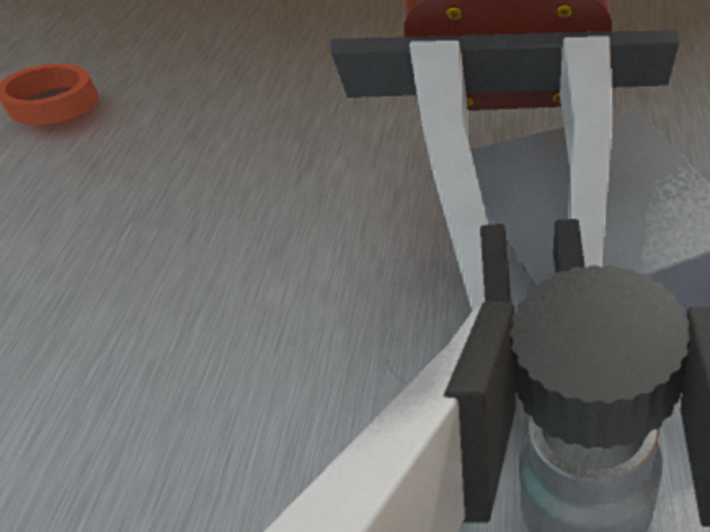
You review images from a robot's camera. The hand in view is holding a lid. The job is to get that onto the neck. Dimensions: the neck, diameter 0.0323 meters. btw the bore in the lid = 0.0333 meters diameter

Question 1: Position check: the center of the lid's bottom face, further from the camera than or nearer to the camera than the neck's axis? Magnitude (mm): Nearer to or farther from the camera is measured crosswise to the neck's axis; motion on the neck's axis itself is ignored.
1.1 mm nearer

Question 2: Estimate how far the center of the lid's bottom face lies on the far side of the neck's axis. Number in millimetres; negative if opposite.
-1.1
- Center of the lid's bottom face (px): (599, 375)
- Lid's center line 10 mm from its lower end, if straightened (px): (601, 347)
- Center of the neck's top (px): (594, 421)

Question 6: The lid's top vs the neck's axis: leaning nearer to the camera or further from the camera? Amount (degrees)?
0.2 degrees nearer
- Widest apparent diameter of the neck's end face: 125 px
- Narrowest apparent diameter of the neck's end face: 106 px
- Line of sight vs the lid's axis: 36.7 degrees

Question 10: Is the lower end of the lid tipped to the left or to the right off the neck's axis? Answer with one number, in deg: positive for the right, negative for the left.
2.2

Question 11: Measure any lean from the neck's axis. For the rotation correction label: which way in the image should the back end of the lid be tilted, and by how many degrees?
Right, 2.2°
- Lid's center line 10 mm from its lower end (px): (600, 347)
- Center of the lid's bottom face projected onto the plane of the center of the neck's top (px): (595, 425)
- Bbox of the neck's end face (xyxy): [531, 371, 656, 478]
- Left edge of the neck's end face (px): (532, 416)
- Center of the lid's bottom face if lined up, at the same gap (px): (599, 371)
